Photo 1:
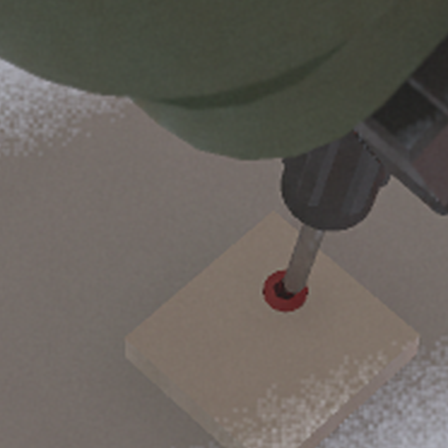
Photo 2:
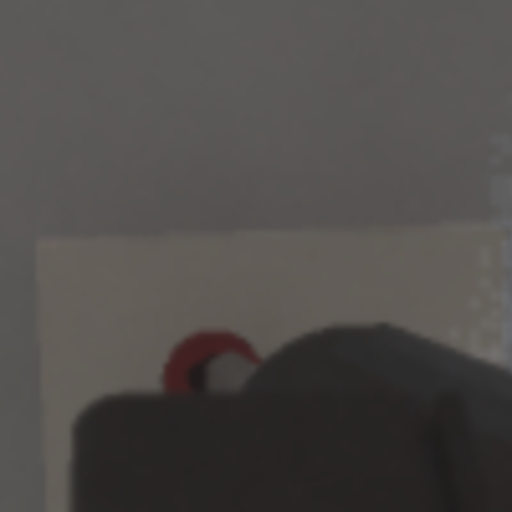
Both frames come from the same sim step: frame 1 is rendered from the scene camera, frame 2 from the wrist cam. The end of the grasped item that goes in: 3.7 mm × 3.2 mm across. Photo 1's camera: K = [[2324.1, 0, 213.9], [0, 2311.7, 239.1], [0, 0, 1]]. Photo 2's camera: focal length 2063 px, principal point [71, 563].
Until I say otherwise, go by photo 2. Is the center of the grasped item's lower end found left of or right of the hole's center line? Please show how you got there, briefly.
Tip at [229, 375], hole at [214, 382]
Gap along the axis ≈ 2.0 mm
Pushed straight in, it lands at [227, 371]
Its miss has a component of 13.6 px right
Scale that way ≈ 13.86 px/mm
Offset = 13.6 / 13.86 = 1.0 mm
Final answer: right

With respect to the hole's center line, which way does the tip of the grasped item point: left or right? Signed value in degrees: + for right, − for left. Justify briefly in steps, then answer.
Tip at [229, 375]
10 mm back along its center line: [257, 394]
If it were straight, that would be at [238, 399]
The difference has a component of 19.4 px right
At about 15.05 px/mm, that's 19.4 / 15.05 = 1.3 mm
Its rear end leans asin(1.3 / 10) = 7° that way, so its tip points left
Final answer: -7

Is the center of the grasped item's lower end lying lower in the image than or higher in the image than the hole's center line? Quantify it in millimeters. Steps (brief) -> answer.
Tip at [229, 375], hole at [214, 382]
Gap along the axis ≈ 2.0 mm
Pushed straight in, it lands at [227, 371]
Its miss has a component of 10.8 px up in the image
Scale that way ≈ 13.73 px/mm
Offset = 10.8 / 13.73 = 0.8 mm
Final answer: 0.8 mm higher

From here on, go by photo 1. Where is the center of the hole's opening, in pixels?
[285, 289]

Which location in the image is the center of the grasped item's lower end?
[293, 284]

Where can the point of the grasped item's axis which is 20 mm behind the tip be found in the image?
[312, 231]

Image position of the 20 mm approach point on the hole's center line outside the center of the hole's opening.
[290, 227]

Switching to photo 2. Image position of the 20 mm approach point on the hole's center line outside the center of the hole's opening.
[230, 433]

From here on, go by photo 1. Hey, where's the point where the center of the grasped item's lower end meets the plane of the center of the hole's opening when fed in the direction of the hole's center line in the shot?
[293, 290]
